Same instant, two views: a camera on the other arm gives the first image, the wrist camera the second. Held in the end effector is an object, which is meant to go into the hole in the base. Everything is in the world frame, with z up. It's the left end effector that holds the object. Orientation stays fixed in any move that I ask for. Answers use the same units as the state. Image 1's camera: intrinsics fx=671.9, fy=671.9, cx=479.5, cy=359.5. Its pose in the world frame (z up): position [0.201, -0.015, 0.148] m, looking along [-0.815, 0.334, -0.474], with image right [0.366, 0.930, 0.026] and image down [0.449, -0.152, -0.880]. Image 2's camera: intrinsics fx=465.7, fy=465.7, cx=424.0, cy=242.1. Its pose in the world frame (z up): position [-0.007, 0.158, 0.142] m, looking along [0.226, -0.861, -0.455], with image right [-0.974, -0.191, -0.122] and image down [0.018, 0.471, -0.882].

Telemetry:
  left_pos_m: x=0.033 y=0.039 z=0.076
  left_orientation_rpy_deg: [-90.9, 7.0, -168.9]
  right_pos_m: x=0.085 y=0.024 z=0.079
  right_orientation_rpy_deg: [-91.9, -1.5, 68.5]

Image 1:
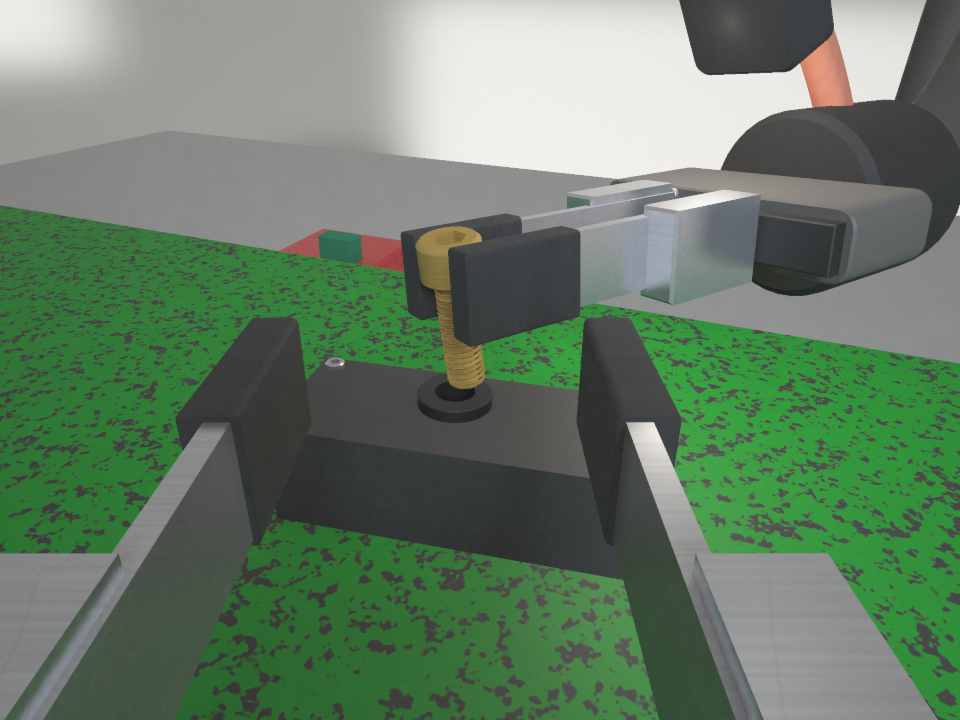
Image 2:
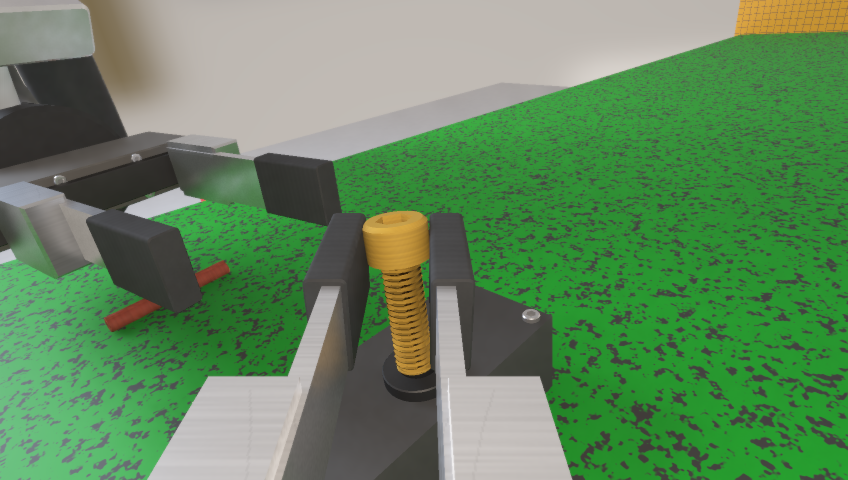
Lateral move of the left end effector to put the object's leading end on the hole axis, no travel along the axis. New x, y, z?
x=0.033 y=0.035 z=0.076
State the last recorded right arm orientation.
[-91.9, -1.5, 68.5]
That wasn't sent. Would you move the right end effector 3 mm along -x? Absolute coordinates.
x=0.082 y=0.024 z=0.079
